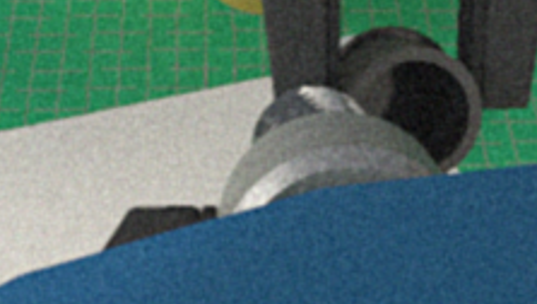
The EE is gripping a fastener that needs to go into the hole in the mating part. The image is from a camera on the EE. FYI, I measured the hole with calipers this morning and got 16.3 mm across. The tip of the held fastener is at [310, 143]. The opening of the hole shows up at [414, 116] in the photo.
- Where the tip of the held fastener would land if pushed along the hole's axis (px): [296, 120]
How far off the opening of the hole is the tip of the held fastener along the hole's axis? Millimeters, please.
Can't tell exactly from nearly end-on: probably 12 to 31 mm. A side view would settle it.
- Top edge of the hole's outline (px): [416, 60]
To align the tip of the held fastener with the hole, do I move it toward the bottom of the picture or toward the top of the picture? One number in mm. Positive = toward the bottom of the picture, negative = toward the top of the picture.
-1
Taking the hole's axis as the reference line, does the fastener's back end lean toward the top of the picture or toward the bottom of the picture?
Down
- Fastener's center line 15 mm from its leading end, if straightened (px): [323, 164]
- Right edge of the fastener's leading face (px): [366, 143]
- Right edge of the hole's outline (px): [469, 115]
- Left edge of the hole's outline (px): [359, 116]
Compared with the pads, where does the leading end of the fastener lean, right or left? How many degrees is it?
Left, 2 degrees
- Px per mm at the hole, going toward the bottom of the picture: 6.8
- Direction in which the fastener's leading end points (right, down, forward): [-0.02, -0.39, 0.92]
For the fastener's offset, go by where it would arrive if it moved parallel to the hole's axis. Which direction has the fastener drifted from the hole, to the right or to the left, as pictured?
It has drifted to the left.
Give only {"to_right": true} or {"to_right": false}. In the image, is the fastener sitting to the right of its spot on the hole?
{"to_right": false}
